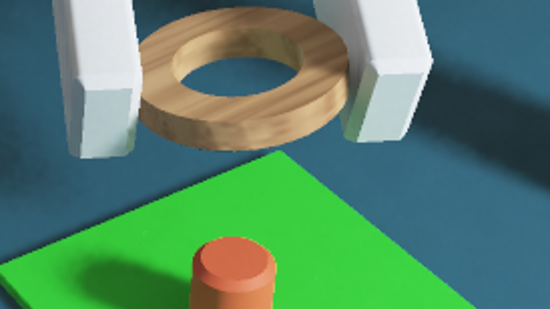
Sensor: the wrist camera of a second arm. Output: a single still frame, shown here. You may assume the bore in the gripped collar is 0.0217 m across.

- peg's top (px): (234, 258)
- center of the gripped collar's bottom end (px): (239, 90)
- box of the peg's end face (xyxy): [201, 236, 268, 280]
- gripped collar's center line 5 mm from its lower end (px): (237, 65)
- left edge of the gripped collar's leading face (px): (132, 94)
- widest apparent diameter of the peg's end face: 67 px
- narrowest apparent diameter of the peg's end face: 44 px
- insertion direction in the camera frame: [-0.02, 0.81, 0.59]
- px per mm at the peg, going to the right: 5.8
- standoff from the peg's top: 29.3 mm
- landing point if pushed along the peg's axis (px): (228, 227)

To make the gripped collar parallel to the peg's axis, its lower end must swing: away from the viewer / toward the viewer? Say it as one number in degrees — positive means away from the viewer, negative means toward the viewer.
2

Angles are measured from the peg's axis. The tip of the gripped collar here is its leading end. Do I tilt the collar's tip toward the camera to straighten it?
No.

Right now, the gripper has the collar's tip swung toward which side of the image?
Right

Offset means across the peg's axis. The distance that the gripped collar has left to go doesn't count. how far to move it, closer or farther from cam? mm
closer, 8.0 mm

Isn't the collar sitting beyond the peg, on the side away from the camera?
Yes
